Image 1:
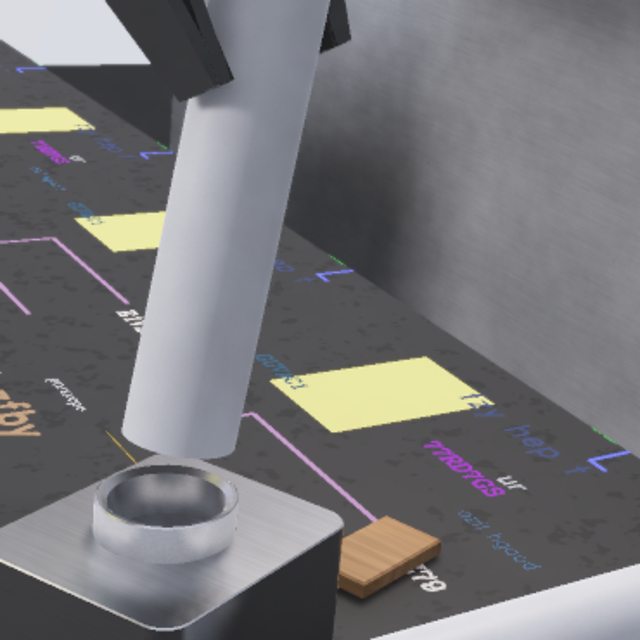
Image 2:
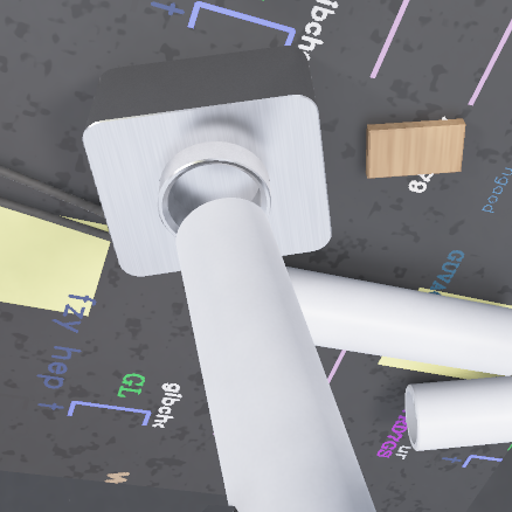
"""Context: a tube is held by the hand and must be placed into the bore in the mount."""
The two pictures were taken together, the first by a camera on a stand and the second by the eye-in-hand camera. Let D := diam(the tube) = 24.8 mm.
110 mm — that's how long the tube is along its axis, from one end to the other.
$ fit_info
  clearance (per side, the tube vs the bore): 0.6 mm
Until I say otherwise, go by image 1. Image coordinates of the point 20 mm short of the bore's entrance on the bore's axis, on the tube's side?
x=172, y=411
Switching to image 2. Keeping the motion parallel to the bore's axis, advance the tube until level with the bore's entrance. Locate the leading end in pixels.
x=223, y=205
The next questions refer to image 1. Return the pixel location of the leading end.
x=178, y=438
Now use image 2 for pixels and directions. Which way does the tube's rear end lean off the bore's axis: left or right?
right
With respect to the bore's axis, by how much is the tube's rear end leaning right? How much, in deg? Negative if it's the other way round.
+10.3
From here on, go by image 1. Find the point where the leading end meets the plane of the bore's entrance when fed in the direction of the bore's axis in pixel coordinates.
x=175, y=490
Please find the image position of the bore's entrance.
x=167, y=493
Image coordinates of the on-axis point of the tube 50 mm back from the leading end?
x=224, y=220
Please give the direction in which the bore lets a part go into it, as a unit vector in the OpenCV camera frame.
[-0.13, 0.95, 0.29]
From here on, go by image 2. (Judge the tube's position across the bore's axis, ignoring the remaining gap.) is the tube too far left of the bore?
no
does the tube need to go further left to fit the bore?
yes
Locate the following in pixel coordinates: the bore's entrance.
x=214, y=205
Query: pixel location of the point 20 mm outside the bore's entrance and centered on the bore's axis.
x=214, y=254
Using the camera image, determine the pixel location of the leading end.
x=223, y=235
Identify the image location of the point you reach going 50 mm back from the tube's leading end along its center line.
x=267, y=388
